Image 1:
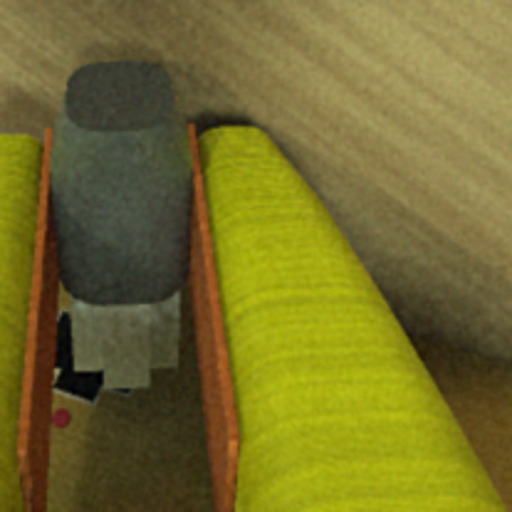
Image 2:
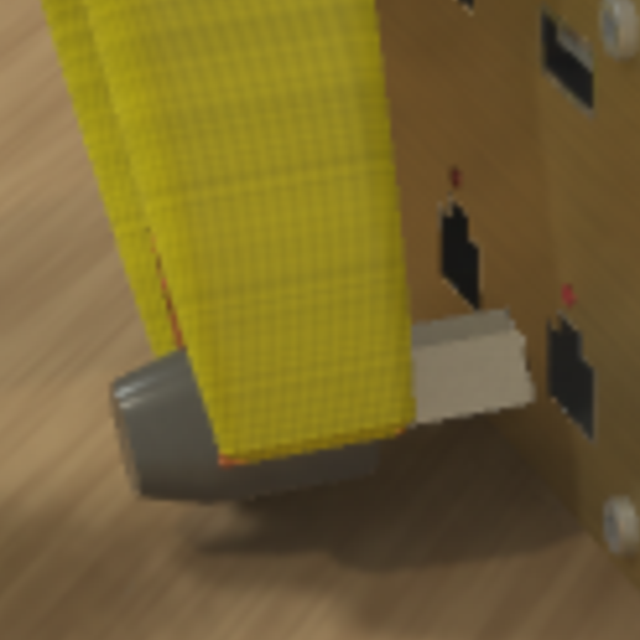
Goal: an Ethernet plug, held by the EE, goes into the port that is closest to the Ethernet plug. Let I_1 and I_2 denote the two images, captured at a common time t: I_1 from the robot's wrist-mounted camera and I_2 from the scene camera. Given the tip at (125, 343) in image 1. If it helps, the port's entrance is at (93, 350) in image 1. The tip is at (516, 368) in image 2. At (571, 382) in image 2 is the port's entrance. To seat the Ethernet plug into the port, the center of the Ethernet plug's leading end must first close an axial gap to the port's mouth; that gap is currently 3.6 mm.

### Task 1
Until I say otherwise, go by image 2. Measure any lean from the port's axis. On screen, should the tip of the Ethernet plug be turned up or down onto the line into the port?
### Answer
down
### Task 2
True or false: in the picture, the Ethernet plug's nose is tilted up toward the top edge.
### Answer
True
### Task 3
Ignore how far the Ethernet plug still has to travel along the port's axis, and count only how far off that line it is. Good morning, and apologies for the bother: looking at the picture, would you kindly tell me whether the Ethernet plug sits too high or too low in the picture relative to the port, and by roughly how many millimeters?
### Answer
Too high, by 2 mm
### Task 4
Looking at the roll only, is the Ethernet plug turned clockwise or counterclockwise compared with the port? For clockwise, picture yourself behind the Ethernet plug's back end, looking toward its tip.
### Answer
Counterclockwise
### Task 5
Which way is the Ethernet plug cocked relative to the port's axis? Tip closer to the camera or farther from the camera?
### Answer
Closer
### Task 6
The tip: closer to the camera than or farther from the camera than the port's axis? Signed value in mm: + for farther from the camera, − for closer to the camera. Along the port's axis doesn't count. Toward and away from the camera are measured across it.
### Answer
4
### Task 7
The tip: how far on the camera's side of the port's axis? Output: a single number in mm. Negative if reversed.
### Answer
-4
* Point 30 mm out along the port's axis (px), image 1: (50, 174)
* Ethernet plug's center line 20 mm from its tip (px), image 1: (122, 218)
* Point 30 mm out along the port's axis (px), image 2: (251, 424)
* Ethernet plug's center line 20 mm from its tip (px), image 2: (303, 407)
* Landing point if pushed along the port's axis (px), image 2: (553, 363)
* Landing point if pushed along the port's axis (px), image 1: (129, 362)
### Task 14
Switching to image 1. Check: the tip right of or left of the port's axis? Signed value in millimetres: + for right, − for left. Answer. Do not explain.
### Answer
4
